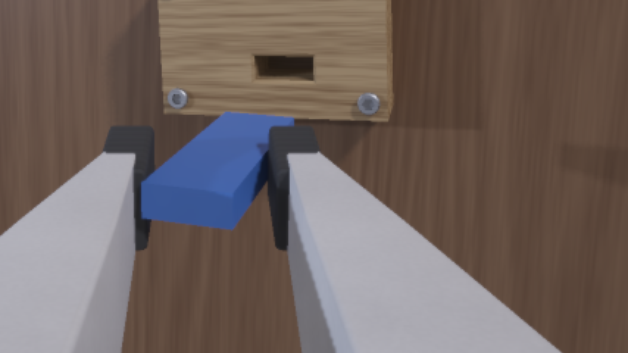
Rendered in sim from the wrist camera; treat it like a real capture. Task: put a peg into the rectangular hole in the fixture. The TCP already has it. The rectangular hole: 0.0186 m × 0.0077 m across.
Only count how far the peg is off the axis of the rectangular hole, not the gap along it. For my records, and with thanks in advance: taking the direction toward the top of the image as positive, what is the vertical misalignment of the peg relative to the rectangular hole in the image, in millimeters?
-6.1 mm
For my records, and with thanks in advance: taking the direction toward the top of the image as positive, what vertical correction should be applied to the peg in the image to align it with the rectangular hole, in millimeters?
+6.1 mm
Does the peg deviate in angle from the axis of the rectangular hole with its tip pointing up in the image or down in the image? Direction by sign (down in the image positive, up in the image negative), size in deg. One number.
+1
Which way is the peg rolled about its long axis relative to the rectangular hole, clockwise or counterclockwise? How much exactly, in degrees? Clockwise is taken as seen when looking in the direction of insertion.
clockwise, 3 degrees
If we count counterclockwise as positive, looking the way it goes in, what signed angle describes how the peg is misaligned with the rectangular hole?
-3°
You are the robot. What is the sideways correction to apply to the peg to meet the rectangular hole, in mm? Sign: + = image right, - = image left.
-3.4 mm
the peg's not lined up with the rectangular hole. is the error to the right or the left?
to the right
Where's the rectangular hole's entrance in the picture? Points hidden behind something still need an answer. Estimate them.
x=283, y=68
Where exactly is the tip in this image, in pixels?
x=259, y=127
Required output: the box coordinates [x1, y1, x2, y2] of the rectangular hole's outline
[253, 56, 313, 81]
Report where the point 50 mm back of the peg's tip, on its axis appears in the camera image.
x=196, y=194
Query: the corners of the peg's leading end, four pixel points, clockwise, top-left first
x=225, y=111, x=294, y=117, x=293, y=144, x=225, y=137
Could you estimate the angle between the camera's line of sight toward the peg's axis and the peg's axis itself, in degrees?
21 degrees
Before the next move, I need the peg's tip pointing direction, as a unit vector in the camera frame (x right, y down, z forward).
[0.30, -0.11, 0.95]
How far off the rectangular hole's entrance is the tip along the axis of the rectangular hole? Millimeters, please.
44.8 mm
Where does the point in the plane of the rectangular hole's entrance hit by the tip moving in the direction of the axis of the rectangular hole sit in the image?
x=293, y=88
